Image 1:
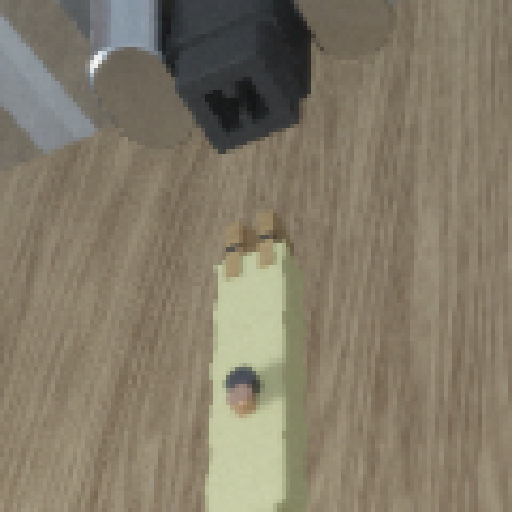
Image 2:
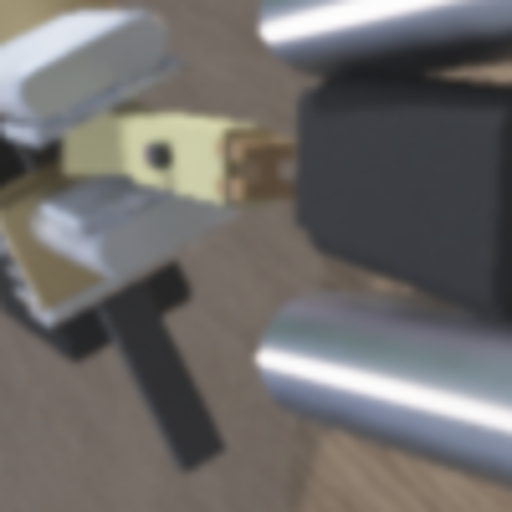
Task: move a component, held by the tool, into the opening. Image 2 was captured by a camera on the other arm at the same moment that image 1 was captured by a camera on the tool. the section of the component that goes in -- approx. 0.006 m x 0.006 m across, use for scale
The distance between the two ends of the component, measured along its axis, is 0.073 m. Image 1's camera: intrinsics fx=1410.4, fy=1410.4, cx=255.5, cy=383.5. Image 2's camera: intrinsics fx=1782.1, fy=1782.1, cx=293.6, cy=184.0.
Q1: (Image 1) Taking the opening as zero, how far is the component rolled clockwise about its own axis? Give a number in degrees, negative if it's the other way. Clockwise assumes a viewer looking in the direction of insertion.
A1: 1.7
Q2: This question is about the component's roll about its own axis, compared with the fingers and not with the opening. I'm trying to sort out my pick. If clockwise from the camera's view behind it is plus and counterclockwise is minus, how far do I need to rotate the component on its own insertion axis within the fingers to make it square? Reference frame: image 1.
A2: 25.8°
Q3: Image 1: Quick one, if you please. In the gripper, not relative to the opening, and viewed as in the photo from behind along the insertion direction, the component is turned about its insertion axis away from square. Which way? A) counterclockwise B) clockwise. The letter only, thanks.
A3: A
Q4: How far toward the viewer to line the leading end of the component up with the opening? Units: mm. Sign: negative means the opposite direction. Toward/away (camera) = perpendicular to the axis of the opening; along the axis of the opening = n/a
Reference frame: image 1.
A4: -1
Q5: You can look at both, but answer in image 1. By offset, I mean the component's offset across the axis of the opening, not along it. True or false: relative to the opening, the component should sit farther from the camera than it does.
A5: True
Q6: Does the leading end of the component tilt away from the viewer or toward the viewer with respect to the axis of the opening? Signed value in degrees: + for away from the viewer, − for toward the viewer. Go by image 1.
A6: 0.8
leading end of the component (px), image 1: (261, 234)
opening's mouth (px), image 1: (237, 105)
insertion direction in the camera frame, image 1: [0.03, -0.73, 0.68]
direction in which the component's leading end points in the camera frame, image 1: [0.01, -0.72, 0.69]
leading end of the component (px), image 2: (269, 171)
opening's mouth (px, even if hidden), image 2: (360, 157)
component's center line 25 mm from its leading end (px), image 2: (196, 156)
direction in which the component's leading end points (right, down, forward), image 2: [0.35, 0.08, -0.93]
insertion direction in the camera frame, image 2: [0.35, 0.10, -0.93]
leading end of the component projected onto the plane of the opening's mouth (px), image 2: (367, 200)
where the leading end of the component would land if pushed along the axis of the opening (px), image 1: (267, 100)
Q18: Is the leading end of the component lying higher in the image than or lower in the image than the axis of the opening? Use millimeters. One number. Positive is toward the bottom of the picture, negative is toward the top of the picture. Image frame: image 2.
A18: 4
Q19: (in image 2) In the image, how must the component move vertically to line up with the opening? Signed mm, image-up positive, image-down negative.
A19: +4 mm
